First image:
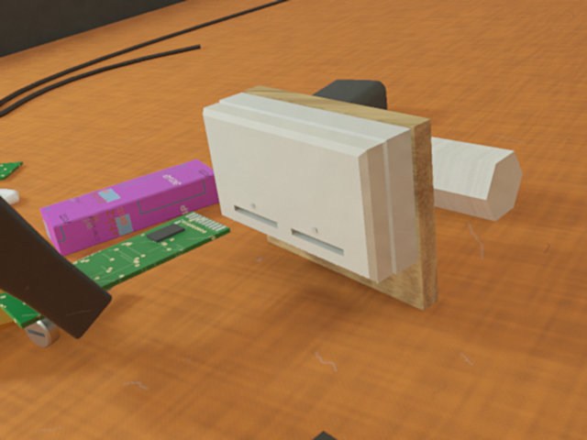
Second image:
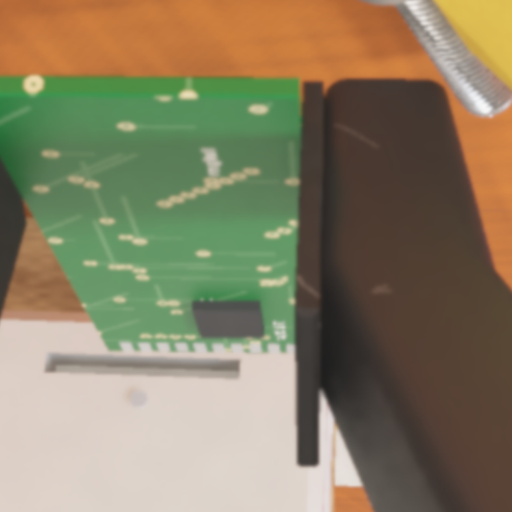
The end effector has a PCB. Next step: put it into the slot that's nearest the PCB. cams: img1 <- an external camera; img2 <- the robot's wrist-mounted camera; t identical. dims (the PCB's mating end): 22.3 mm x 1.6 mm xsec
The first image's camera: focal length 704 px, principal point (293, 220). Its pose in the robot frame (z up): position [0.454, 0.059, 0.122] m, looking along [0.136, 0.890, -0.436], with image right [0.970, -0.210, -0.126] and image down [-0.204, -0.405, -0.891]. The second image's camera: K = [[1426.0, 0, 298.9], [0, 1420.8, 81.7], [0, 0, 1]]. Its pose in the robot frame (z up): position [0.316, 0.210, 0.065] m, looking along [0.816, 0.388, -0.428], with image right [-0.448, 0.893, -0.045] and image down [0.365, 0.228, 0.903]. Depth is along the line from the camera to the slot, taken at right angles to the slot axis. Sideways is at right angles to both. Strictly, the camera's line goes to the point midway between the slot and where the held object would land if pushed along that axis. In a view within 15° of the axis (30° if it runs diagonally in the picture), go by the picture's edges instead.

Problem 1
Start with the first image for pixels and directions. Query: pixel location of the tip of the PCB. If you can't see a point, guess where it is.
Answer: (211, 221)
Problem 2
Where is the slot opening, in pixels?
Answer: (255, 216)
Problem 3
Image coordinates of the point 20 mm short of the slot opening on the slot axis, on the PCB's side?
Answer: (205, 240)
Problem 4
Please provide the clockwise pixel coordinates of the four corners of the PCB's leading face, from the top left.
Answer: (192, 211), (230, 227), (231, 232), (193, 215)
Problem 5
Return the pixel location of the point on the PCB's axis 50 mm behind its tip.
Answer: (68, 284)
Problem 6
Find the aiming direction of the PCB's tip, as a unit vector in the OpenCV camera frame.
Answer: [0.76, -0.37, 0.54]
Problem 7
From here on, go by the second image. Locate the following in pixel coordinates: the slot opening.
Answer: (142, 365)
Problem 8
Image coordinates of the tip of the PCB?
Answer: (210, 345)
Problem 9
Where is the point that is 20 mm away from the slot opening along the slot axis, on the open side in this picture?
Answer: (116, 318)
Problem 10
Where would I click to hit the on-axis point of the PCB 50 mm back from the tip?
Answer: (161, 182)
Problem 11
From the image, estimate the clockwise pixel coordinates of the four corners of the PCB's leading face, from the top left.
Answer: (109, 337), (311, 339), (311, 354), (108, 351)
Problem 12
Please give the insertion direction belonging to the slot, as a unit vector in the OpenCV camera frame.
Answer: [0.04, 0.43, 0.90]
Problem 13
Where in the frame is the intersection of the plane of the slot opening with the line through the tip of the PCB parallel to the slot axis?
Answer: (218, 370)
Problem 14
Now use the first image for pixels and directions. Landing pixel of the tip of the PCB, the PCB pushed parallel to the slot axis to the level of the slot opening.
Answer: (238, 208)
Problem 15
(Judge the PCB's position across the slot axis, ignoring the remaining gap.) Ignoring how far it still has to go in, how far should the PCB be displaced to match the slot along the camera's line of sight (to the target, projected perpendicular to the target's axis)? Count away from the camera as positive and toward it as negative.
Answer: -7.8 mm
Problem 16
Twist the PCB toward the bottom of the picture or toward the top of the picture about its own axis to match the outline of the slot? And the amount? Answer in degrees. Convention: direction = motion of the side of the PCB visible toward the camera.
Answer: down, 2°
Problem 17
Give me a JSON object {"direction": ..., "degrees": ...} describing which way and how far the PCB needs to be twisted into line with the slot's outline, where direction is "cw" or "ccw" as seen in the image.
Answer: {"direction": "cw", "degrees": 2}
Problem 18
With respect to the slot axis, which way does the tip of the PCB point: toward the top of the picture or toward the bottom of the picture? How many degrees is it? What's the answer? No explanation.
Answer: down, 1°
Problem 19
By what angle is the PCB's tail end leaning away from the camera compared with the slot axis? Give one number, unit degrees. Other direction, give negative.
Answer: 1
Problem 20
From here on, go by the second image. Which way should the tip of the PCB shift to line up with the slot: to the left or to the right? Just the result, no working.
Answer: left
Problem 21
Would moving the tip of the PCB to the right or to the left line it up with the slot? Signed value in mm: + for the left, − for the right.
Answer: 7.9
